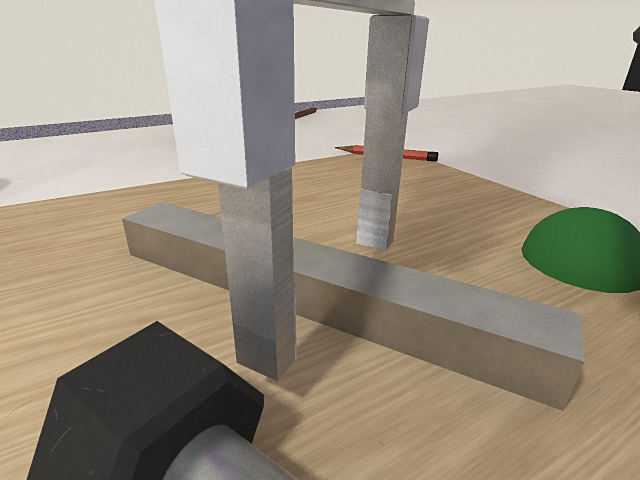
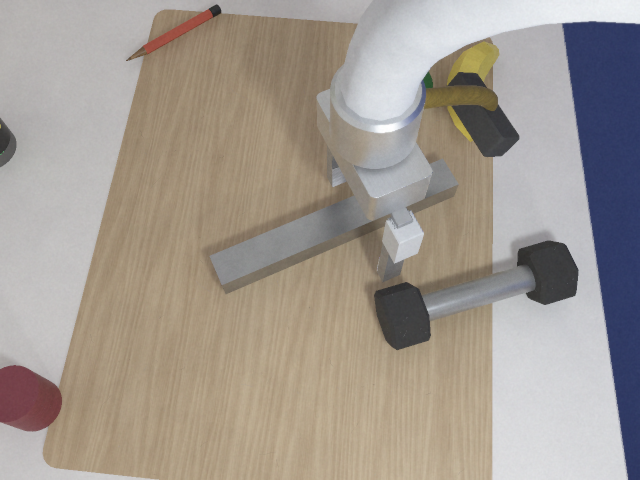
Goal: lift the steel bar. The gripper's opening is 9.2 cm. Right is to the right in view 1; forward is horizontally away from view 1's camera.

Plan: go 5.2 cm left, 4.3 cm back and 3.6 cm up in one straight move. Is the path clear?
No
